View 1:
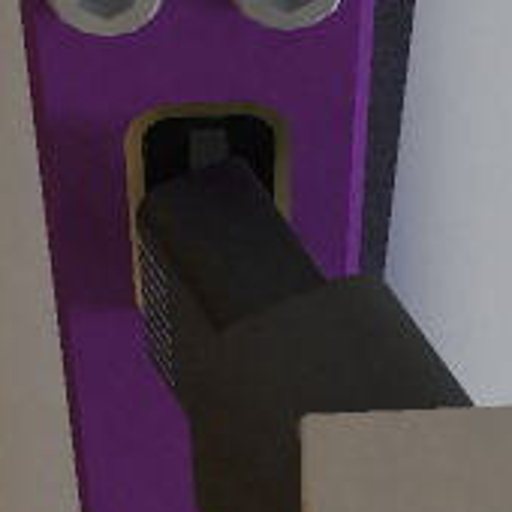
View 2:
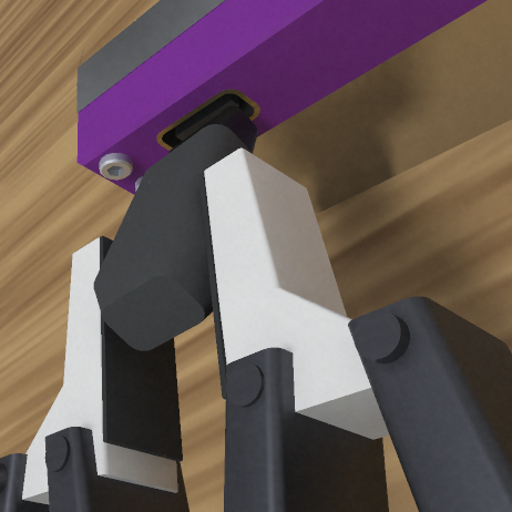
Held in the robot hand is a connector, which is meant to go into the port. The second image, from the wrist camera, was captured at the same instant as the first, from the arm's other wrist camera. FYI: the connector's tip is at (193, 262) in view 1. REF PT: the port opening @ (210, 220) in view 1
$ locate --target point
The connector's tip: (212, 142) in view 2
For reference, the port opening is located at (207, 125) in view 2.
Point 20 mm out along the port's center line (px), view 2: (217, 220)
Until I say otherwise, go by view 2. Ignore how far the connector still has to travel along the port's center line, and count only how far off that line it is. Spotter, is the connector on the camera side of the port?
No
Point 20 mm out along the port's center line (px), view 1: (219, 490)
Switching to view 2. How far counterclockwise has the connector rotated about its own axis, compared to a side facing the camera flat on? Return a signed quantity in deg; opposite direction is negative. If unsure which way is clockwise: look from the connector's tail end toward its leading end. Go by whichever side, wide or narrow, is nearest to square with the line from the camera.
-32.1
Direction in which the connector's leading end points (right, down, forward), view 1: [-0.46, -0.78, 0.43]
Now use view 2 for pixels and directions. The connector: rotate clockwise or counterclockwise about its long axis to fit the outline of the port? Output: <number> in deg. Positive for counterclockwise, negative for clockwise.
-1.8
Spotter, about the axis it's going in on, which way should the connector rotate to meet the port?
Clockwise
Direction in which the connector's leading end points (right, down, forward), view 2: [0.29, -0.57, 0.77]
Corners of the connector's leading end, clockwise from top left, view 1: (131, 194), (245, 145), (248, 321), (147, 367)
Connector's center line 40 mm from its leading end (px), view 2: (162, 285)
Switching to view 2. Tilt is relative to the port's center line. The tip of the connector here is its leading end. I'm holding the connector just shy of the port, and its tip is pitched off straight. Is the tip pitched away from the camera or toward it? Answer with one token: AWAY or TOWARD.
AWAY
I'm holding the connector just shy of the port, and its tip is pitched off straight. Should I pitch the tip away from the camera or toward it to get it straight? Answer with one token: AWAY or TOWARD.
TOWARD
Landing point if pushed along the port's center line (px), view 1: (192, 220)
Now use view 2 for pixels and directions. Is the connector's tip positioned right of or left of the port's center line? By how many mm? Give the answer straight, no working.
Right, 0.6 mm
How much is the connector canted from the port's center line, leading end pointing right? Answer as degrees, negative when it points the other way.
12.1
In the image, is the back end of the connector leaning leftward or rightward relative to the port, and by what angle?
Leftward, 12.1°
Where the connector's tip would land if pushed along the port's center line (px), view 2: (210, 127)
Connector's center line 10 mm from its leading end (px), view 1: (276, 385)
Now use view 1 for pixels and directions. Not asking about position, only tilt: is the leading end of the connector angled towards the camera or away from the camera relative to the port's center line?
Towards
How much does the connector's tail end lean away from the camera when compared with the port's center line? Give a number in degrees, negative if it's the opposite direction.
4.2
